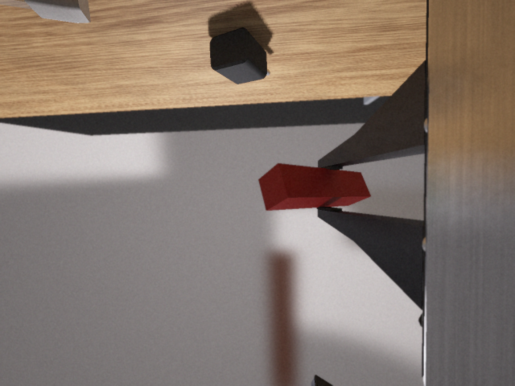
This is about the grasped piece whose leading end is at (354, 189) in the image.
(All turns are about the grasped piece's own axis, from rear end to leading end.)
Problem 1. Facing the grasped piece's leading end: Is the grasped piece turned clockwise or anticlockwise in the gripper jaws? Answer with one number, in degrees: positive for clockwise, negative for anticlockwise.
24
